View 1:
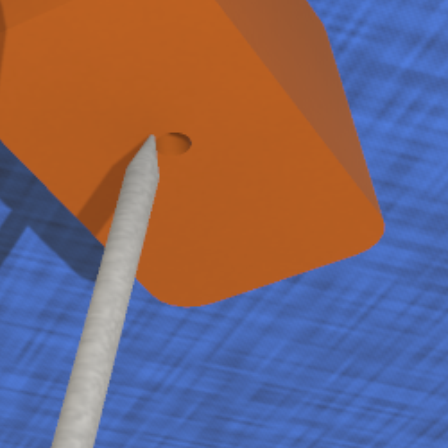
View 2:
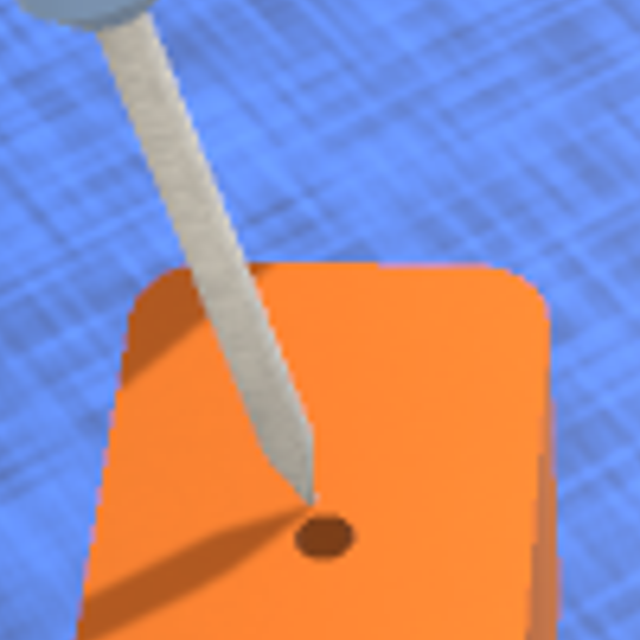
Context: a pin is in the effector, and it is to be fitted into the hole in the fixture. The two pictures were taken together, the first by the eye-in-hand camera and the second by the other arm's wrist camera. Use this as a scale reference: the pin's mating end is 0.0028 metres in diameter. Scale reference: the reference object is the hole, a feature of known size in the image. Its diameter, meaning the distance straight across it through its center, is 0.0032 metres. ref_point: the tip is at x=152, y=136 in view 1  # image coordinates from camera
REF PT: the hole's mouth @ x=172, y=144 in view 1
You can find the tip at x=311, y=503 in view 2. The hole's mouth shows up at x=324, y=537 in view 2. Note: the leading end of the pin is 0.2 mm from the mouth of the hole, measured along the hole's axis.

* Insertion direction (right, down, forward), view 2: [-0.02, 0.72, 0.70]
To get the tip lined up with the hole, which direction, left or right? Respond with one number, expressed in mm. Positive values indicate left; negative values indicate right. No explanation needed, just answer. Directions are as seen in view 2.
-0.5
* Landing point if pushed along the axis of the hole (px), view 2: x=311, y=506
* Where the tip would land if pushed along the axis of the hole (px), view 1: x=152, y=134
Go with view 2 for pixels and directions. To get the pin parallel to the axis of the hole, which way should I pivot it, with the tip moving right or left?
Left
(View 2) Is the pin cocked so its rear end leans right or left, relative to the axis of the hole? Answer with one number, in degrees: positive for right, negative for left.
-13
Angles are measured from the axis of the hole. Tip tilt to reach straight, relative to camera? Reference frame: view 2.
13° away from the camera.
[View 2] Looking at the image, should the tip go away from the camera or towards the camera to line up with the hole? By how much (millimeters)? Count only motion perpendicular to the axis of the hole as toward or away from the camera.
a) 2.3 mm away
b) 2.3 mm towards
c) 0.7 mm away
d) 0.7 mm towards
b
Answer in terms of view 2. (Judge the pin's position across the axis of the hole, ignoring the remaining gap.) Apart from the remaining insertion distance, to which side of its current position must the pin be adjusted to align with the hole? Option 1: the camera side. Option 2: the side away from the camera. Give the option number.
1
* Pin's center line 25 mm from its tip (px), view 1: x=86, y=392
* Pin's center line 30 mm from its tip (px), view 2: x=133, y=51
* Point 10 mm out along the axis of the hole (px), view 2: x=312, y=413
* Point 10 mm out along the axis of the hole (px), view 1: x=189, y=242
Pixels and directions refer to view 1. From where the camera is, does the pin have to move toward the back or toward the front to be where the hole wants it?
back
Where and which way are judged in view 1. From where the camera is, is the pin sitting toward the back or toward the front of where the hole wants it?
front
